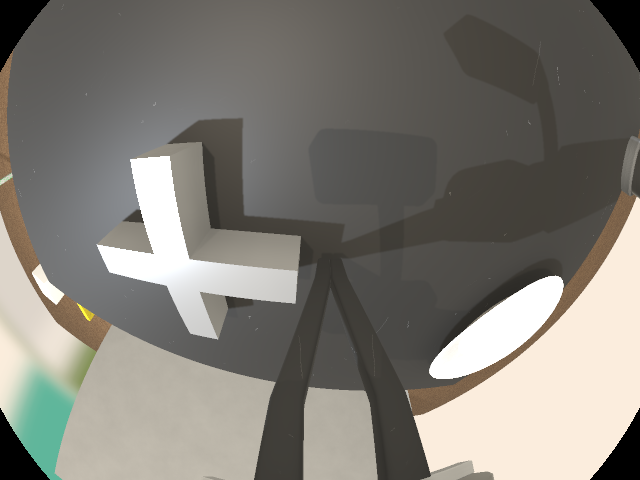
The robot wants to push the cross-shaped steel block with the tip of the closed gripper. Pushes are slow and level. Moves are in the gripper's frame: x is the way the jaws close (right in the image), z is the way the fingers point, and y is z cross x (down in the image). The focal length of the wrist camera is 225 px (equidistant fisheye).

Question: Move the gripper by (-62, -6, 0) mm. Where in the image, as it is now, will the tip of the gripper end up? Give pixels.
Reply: (228, 254)

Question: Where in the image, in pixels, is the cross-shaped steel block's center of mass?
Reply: (187, 257)

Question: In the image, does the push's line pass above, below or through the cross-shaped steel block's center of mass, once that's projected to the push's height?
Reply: Through it

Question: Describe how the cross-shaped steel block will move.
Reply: It slides along with almost no turn.

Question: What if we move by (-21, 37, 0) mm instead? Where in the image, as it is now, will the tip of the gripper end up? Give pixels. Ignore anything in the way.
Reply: (297, 303)

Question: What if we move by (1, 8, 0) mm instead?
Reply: (330, 274)

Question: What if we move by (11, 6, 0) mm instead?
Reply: (346, 272)
